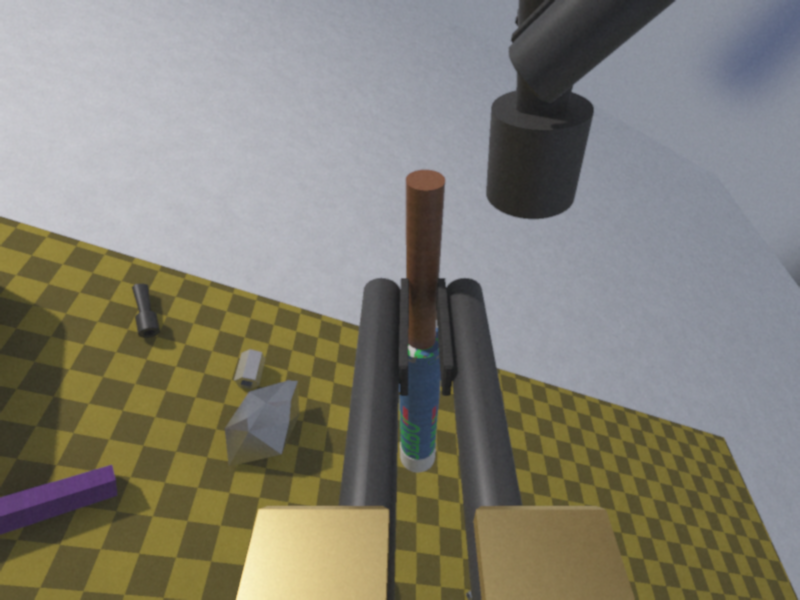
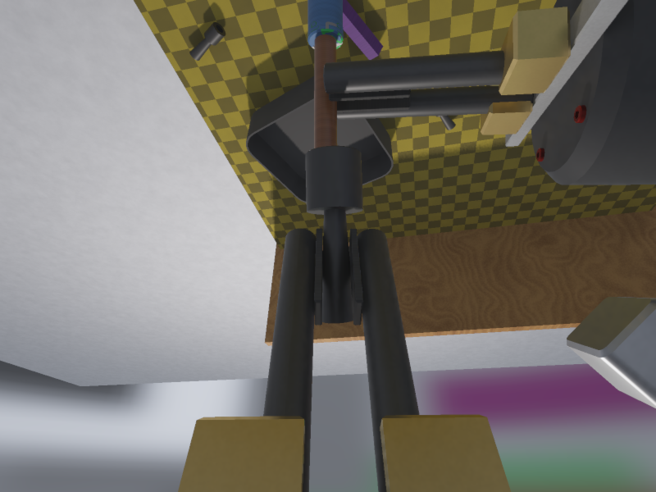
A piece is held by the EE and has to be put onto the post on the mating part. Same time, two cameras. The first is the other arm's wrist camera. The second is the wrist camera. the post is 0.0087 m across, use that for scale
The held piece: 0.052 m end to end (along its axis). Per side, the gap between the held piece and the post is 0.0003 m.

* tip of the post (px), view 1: [425, 179]
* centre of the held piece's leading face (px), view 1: [529, 194]
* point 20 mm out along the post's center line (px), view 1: [428, 83]
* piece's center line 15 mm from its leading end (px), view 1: [539, 123]
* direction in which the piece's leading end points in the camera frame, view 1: [0.07, 0.71, 0.71]
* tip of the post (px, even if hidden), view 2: [325, 173]
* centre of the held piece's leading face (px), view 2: [333, 154]
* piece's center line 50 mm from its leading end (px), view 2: [337, 314]
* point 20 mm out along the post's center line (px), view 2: [325, 226]
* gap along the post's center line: 1 mm
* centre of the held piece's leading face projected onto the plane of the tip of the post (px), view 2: [333, 152]
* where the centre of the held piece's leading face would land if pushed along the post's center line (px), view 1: [528, 197]

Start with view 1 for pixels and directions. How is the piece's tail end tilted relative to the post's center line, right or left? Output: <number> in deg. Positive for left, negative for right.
4

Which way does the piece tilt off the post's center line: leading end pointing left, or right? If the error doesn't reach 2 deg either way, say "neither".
right

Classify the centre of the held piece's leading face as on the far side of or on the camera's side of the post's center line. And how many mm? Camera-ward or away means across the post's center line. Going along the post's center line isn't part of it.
camera's side, 4 mm

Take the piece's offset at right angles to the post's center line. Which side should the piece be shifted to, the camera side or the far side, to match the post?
The far side, 4 mm.
